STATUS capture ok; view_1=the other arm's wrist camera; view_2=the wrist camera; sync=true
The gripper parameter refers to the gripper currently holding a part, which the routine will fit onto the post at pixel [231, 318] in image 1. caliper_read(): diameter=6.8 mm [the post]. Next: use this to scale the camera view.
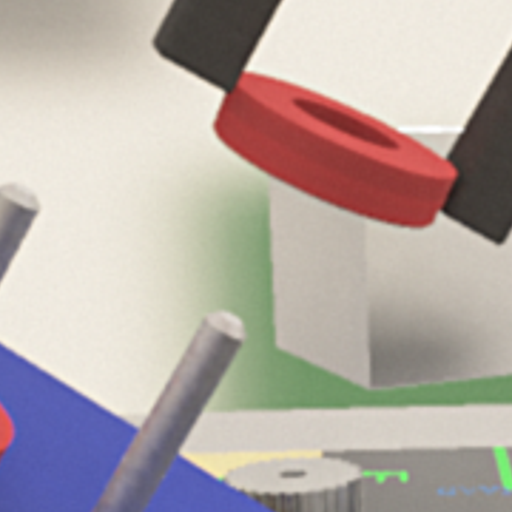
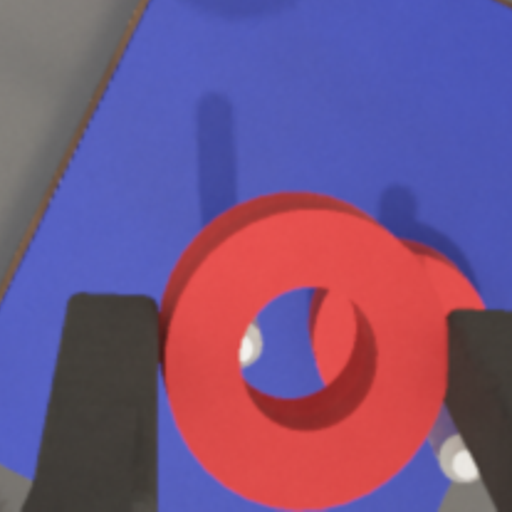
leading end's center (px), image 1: [324, 174]
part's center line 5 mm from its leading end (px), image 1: [339, 139]
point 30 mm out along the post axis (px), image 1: [335, 140]
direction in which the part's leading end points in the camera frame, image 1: [-0.41, 0.86, 0.30]
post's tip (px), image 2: [238, 348]
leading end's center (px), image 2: [291, 329]
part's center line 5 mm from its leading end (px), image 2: [303, 349]
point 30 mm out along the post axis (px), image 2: [260, 477]
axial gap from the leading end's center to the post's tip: 27 mm
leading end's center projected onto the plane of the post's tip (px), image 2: [266, 241]
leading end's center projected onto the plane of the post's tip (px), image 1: [222, 347]
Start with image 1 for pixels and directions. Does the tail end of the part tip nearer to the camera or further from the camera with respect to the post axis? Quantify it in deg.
4° nearer
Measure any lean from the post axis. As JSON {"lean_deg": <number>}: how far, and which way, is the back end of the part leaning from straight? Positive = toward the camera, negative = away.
{"lean_deg": 4}
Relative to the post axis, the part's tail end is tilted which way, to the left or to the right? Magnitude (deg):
7° left
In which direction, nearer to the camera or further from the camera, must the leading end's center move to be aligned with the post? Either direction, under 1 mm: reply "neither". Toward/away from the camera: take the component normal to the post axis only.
further
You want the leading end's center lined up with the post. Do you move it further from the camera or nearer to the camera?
further
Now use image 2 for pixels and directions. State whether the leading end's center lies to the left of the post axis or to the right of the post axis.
right
